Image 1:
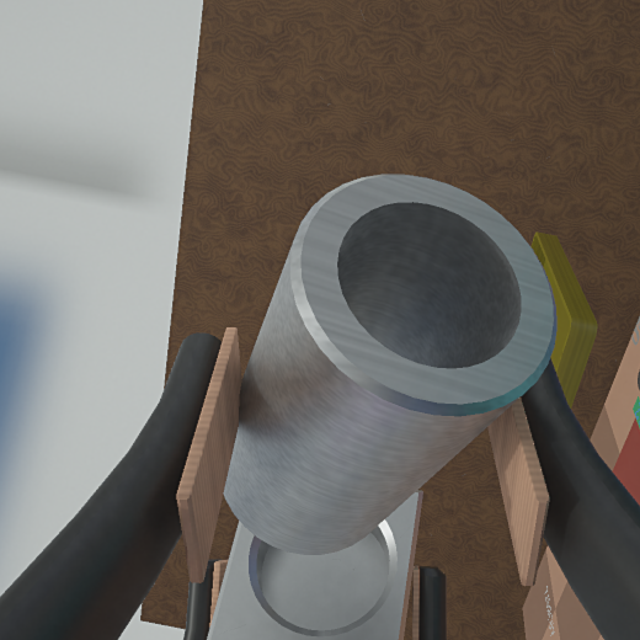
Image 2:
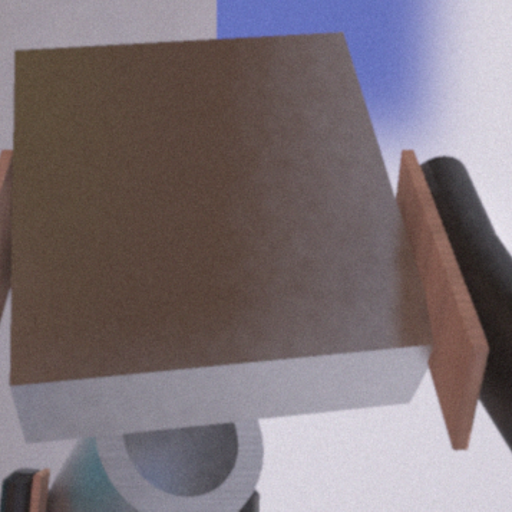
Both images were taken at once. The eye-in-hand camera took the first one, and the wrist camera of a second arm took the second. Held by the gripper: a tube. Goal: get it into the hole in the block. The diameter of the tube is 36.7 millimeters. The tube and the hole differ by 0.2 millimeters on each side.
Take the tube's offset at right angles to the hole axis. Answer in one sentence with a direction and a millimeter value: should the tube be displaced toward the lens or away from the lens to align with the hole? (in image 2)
It should be displaced 2.8 mm away from the lens.
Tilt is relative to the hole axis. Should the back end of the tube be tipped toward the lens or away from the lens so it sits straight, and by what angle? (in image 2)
Away from the lens, 4°
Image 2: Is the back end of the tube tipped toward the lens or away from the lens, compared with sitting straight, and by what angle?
Toward the lens, 4°
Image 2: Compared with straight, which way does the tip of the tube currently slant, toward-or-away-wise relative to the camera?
Away from the camera
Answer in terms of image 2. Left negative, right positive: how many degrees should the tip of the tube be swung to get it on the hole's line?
-17°
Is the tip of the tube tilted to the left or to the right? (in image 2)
The tip is tilted to the right.
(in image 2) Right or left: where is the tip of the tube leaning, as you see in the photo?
right
